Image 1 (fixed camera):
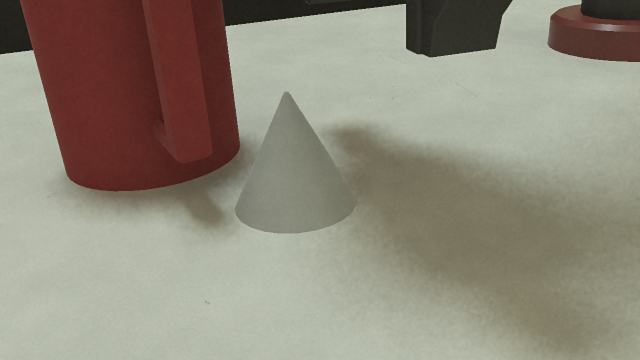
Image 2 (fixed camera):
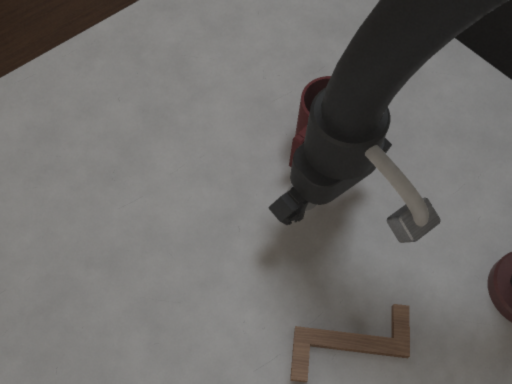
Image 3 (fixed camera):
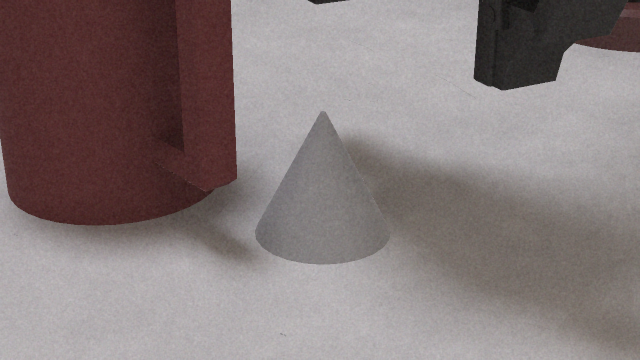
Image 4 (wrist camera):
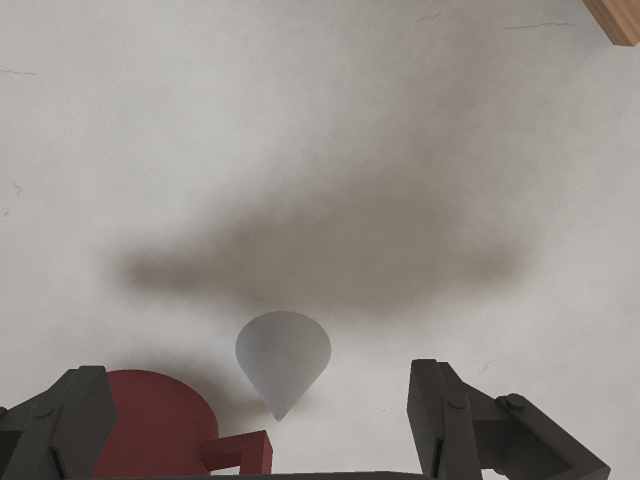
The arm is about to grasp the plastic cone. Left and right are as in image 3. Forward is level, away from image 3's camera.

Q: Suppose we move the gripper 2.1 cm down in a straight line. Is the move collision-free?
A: Yes.
